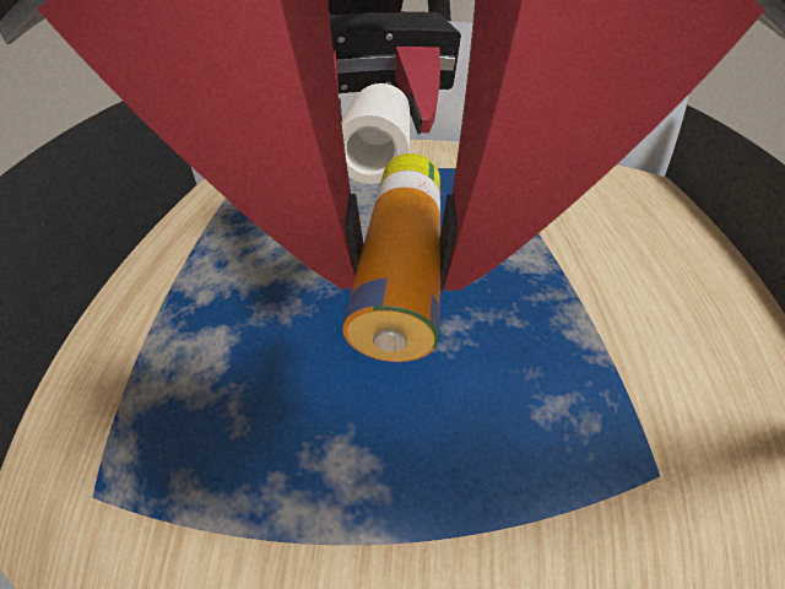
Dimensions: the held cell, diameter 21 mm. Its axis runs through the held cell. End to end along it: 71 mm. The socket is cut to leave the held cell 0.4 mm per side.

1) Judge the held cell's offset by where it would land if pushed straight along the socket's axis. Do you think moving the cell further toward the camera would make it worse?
Yes
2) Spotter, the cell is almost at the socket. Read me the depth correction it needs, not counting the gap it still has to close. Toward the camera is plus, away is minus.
-4 mm
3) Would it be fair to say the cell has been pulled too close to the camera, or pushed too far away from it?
pulled
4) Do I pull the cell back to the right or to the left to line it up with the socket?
left
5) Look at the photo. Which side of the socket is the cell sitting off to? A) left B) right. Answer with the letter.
B
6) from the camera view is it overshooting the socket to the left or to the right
to the right
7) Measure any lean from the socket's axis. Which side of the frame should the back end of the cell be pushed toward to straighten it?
Right
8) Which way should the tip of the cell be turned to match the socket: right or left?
Left
